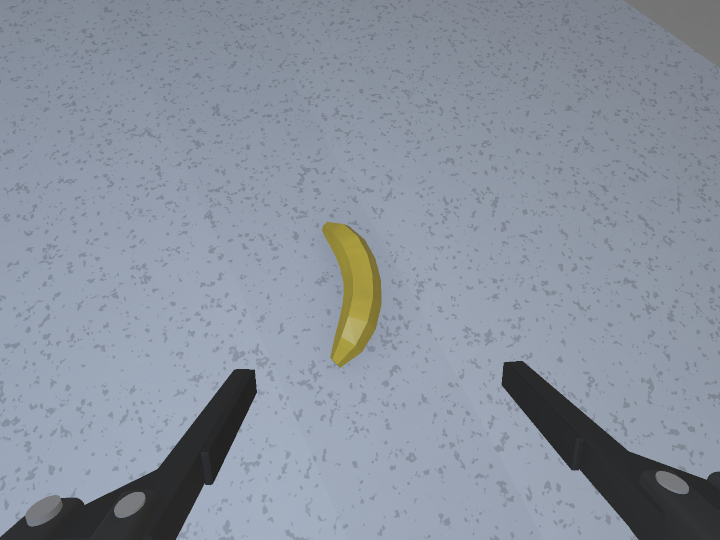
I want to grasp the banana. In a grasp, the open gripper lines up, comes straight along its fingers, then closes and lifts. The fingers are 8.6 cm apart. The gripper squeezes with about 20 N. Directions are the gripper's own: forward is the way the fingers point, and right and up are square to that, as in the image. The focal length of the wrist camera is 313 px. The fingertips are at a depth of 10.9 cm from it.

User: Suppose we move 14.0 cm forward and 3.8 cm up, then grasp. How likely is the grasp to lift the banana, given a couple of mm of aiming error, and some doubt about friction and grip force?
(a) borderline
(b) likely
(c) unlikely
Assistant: c

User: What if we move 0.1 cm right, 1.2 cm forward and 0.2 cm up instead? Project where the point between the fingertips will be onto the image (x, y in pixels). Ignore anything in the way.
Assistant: (381, 354)

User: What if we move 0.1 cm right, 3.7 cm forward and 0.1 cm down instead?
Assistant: (375, 334)

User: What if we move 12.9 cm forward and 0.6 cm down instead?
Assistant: (363, 290)

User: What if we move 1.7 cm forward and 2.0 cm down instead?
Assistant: (376, 398)

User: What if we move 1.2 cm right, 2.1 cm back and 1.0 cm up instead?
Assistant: (430, 385)

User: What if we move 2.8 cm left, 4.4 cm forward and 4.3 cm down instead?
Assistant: (317, 407)

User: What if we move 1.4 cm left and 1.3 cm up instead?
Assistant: (340, 343)
